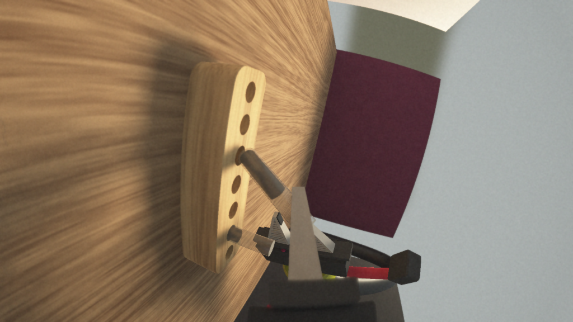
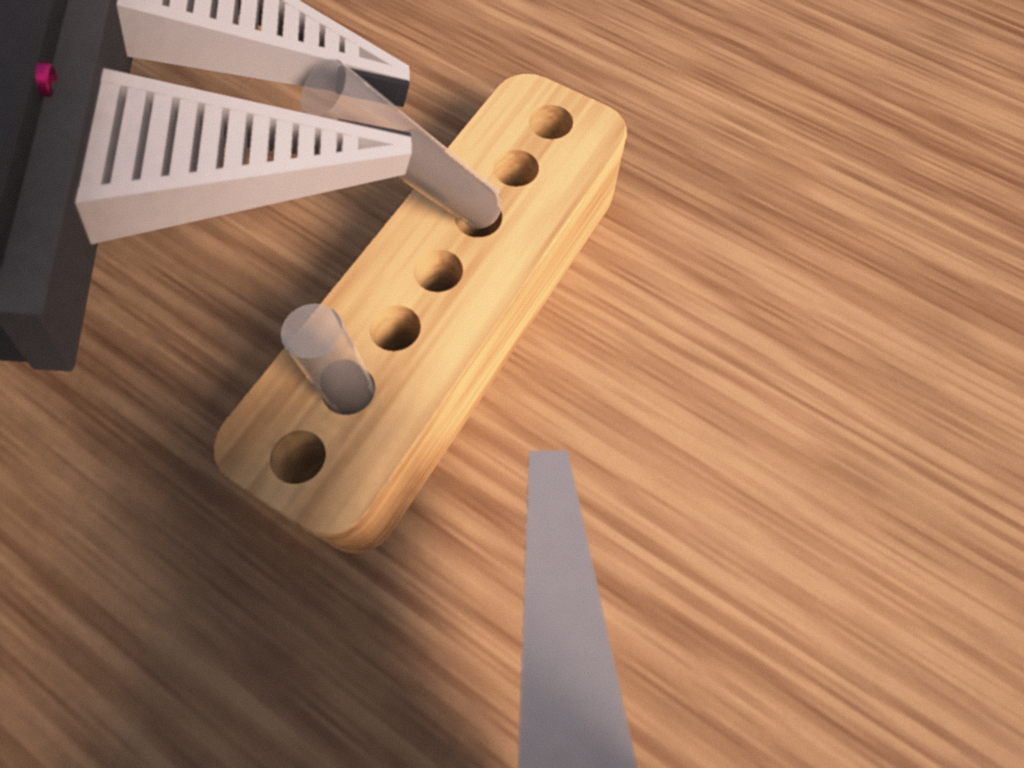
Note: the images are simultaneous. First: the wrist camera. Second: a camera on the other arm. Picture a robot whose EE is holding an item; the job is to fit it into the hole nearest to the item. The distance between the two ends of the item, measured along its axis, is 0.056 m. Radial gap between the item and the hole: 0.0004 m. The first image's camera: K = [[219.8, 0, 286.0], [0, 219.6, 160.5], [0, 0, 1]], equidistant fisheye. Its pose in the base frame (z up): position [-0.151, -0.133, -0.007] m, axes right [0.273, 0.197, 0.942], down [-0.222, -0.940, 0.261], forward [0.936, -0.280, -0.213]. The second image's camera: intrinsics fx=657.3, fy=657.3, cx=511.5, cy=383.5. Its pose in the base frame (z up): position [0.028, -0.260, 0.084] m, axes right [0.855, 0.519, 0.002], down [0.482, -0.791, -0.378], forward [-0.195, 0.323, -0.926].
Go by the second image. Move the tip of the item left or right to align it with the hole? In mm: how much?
2 mm left
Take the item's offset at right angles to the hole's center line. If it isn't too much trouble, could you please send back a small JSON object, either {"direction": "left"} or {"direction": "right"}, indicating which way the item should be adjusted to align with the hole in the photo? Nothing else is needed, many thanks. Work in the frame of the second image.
{"direction": "left"}
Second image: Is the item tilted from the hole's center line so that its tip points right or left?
Right
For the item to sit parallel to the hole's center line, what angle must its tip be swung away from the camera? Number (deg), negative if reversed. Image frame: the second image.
-8
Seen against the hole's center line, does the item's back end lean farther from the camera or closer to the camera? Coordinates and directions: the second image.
Closer
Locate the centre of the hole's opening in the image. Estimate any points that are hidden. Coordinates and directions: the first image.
(240, 155)
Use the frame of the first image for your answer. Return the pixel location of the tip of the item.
(245, 154)
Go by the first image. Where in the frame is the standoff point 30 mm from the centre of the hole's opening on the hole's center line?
(286, 169)
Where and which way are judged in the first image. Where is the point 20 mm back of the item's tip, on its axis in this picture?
(264, 177)
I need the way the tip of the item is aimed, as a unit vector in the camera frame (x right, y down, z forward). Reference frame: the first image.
[-0.62, -0.67, 0.41]
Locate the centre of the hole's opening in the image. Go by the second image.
(478, 217)
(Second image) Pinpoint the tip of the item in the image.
(484, 208)
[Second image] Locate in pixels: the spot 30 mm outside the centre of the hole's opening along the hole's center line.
(472, 135)
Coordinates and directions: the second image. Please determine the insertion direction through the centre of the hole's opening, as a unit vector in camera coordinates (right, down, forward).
[0.00, 0.38, 0.93]
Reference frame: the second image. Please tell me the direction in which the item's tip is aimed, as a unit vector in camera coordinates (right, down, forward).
[0.51, 0.18, 0.84]
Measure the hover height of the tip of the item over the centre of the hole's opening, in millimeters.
3
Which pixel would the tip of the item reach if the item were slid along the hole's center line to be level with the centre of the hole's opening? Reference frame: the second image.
(484, 215)
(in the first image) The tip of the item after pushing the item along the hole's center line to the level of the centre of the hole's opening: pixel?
(241, 153)
